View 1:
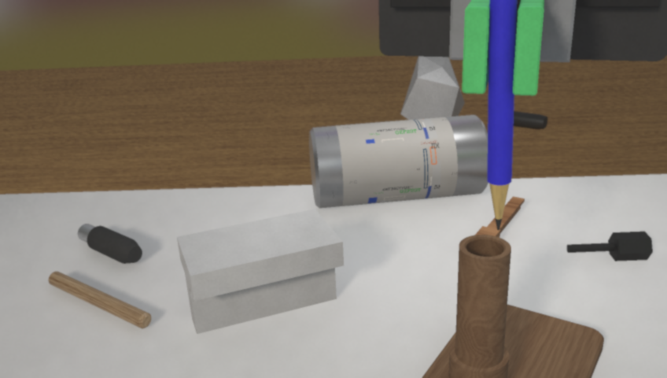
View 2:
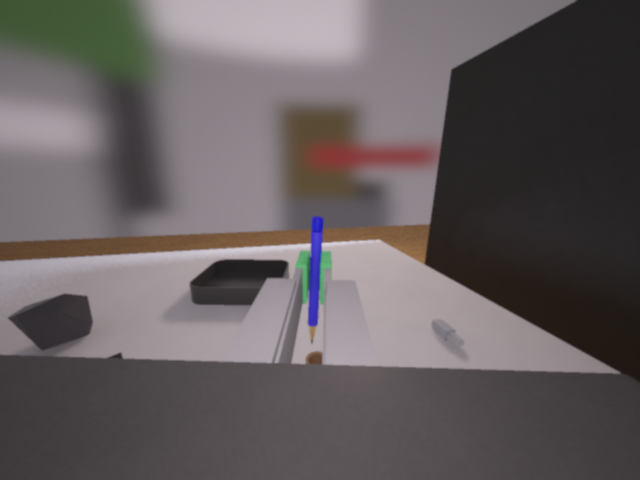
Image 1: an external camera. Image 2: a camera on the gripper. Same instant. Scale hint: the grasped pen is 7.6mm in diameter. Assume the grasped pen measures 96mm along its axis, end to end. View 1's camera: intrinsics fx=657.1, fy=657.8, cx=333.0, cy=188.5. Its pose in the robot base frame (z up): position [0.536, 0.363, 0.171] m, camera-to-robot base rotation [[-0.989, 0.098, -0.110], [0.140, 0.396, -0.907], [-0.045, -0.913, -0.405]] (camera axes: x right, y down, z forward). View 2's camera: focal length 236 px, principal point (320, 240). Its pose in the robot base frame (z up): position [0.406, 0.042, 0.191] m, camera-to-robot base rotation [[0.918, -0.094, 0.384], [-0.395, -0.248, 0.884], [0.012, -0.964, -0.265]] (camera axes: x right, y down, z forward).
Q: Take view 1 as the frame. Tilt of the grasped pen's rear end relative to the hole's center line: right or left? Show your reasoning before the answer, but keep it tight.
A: Leading end at (498, 229)
50 mm back along its center line: (501, 80)
If it were straight, that would be at (507, 79)
The difference has a component of 6.4 px left
At about 3.48 px/mm, that's 6.4 / 3.48 = 1.8 mm
Its rear end leans asin(1.8 / 50) = 2° that way, so its leading end points right
Final answer: Left
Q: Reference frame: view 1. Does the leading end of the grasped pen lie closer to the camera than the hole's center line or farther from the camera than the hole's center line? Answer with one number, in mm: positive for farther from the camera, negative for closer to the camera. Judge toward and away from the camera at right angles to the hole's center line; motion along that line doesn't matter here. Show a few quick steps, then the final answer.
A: View 1: leading end at (498, 229), hole at (484, 246)
View 2: leading end at (311, 344), hole at (317, 359)
Let g be the gap along the axis, d the offset away from view 1's camera, and s the offset to the right in view 1
s ≈ 4.0 mm
In view 1 it looks 5.8 mm out along the axis: 0.88 g + 0.48 d = 5.8
In view 2 it looks 10.4 mm out along the axis: 0.74 g - 0.67 d - 0.01 s = 10.4
Solving: g = 9.4 mm, d = -5.2 mm
Final answer: -5.2
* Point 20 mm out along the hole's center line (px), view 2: (317, 336)
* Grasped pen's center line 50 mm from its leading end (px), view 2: (314, 282)
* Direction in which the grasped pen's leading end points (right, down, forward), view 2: [-0.05, 0.97, 0.26]
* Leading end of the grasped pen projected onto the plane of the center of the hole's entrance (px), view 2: (311, 354)
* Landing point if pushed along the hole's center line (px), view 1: (496, 254)
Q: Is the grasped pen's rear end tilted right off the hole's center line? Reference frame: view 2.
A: Yes
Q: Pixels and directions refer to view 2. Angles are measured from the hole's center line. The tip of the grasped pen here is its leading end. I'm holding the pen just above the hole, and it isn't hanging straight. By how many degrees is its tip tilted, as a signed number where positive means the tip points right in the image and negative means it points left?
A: -2°
